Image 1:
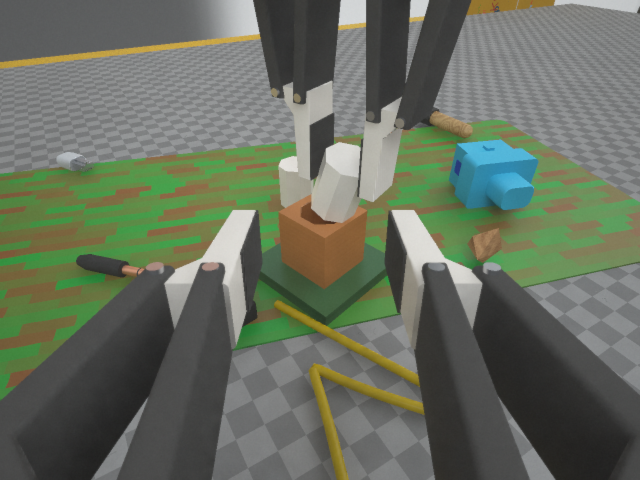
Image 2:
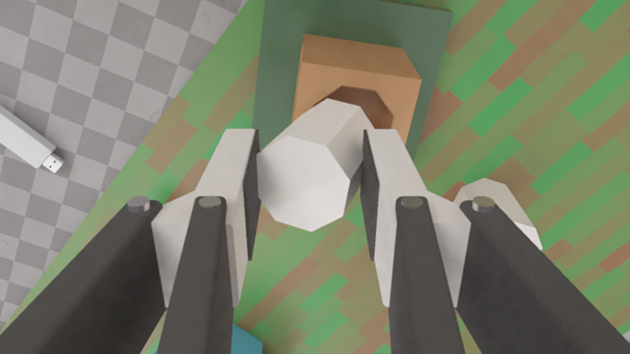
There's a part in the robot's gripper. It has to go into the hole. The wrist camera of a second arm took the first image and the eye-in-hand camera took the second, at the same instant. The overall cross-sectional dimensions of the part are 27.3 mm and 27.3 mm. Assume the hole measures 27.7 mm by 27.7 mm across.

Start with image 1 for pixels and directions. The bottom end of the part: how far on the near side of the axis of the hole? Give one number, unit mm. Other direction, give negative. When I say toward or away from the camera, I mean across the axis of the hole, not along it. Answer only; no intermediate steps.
0.6
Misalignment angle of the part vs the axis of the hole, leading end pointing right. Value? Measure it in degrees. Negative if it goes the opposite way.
-14
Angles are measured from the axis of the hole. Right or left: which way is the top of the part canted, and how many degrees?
Right, 14 degrees
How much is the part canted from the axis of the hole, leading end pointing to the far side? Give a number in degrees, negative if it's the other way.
13
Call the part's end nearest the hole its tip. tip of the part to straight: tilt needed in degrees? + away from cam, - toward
-13°
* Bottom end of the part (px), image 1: (332, 205)
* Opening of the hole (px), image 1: (323, 211)
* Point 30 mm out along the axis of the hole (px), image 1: (323, 168)
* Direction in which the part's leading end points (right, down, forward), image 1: [-0.24, 0.60, 0.76]
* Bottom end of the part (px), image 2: (336, 140)
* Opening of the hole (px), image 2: (351, 126)
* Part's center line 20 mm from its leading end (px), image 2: (318, 161)
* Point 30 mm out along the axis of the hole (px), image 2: (358, 165)
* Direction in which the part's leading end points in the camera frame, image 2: [0.32, -0.39, 0.86]
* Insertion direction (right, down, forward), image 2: [0.00, -0.47, 0.88]
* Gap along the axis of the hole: 4.9 mm
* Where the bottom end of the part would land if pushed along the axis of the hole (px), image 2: (336, 134)
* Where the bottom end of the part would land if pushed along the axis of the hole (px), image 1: (332, 211)
